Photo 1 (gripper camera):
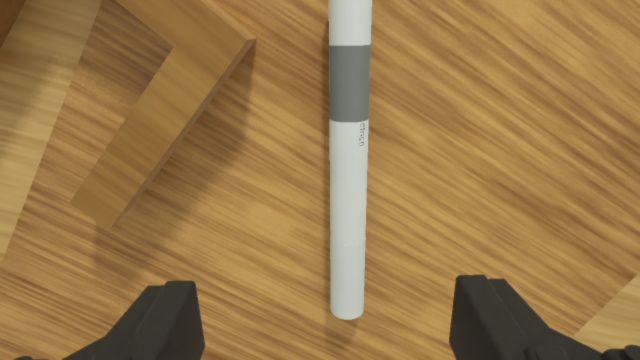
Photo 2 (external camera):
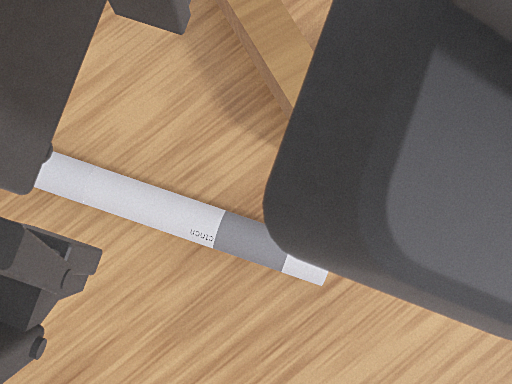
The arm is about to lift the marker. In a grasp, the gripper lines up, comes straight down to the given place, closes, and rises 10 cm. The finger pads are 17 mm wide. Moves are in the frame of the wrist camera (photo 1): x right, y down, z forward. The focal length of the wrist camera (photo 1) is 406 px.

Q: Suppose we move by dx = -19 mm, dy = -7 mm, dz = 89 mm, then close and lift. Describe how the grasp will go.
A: A finger hits the marker on the way in.

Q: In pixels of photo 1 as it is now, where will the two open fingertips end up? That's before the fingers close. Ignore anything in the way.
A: (217, 236) and (348, 233)

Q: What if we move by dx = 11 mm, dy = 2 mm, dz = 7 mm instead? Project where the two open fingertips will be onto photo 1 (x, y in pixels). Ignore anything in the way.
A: (249, 314) and (483, 310)

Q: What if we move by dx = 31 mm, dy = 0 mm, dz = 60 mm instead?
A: (326, 263) and (482, 260)
